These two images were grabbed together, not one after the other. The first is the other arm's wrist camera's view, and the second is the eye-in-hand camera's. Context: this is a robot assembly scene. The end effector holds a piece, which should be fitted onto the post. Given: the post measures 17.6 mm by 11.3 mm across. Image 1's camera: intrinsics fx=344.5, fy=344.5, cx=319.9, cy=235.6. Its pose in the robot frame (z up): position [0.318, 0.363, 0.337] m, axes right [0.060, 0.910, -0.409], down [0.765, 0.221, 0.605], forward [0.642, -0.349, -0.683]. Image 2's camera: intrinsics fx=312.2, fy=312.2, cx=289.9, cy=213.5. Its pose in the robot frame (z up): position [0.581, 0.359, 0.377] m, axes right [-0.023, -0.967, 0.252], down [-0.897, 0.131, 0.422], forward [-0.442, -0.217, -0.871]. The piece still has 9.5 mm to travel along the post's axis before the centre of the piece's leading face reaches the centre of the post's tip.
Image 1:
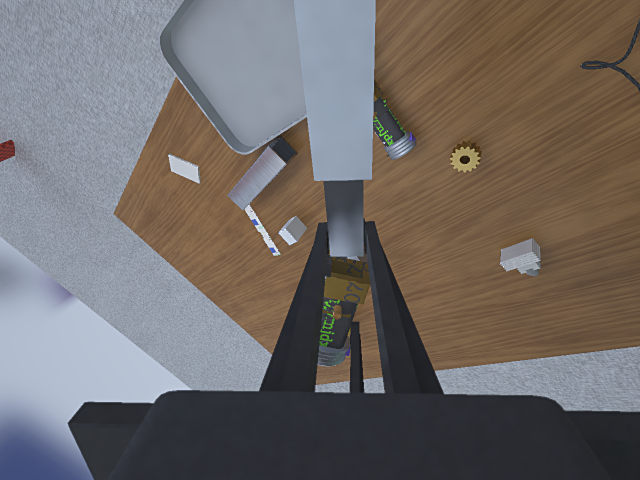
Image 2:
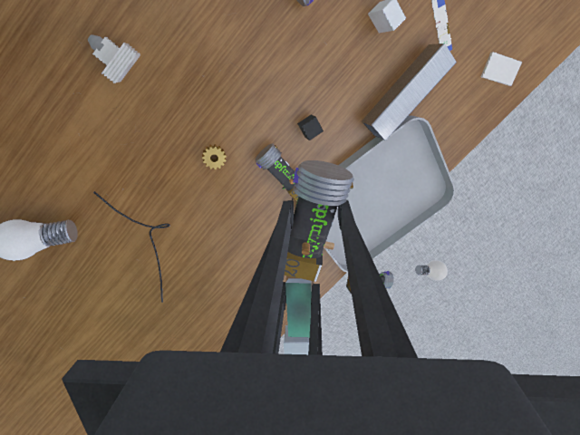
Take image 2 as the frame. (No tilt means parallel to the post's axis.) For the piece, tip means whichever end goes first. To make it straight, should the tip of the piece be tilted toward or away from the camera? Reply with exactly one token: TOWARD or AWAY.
TOWARD
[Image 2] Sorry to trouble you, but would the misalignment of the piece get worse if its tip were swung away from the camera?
Yes
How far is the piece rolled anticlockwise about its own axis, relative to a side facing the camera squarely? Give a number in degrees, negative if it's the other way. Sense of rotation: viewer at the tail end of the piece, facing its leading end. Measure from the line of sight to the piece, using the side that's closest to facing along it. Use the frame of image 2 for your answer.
7.7
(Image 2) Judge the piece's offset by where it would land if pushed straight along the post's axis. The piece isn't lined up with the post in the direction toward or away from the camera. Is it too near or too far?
Too near
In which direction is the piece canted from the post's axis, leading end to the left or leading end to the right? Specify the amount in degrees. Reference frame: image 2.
13.4 degrees left
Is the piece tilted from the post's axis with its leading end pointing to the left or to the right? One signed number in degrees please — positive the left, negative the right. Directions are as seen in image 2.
13.4
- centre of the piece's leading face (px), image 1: (347, 268)
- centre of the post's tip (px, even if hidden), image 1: (347, 251)
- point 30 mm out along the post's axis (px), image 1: (348, 285)
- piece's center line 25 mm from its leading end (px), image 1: (337, 300)
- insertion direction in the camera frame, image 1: [-0.08, -0.73, -0.68]
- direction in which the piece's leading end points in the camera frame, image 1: [0.18, -0.82, -0.54]
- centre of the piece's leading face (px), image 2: (298, 267)
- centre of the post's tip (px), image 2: (298, 275)
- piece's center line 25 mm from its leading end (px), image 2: (306, 239)
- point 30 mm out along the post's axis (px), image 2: (297, 237)
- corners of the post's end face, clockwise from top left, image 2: (289, 272), (308, 272), (308, 278), (288, 278)
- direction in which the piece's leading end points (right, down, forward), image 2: [-0.20, 0.80, 0.56]
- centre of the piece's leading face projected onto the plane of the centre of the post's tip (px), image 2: (298, 279)
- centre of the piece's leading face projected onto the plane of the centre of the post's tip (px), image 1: (346, 257)
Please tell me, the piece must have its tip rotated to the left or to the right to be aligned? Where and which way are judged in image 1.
To the left.
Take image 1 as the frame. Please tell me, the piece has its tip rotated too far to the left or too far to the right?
Too far to the right.
